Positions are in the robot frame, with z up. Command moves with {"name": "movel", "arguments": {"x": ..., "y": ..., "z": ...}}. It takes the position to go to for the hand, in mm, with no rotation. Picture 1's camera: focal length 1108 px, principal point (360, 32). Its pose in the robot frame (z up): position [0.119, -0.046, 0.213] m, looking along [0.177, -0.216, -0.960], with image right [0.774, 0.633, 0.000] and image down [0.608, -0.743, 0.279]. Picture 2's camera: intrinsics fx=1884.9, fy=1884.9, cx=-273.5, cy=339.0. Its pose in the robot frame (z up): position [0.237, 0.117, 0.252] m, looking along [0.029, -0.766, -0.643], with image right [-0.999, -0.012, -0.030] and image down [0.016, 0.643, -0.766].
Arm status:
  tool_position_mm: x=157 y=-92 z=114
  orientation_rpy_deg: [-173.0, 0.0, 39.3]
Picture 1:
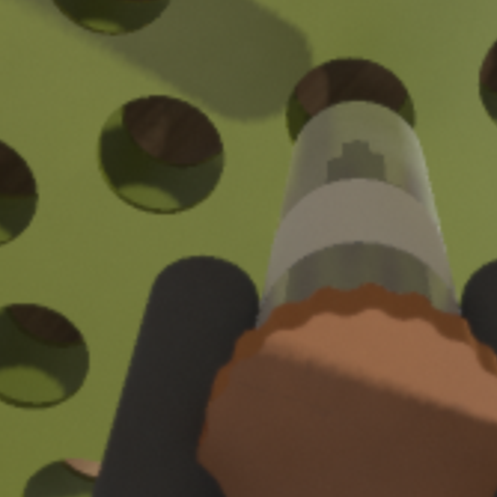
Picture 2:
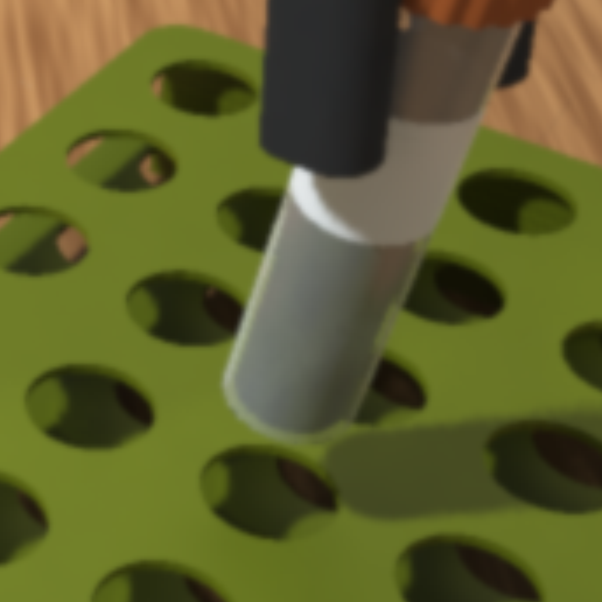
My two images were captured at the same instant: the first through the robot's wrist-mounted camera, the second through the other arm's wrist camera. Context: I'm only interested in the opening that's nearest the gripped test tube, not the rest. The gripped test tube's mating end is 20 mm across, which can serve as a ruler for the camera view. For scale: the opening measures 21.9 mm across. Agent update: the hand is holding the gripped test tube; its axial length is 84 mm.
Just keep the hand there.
{"name": "movel", "arguments": {"x": 157, "y": -92, "z": 114}}
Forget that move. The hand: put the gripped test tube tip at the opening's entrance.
{"name": "movel", "arguments": {"x": 156, "y": -93, "z": 93}}
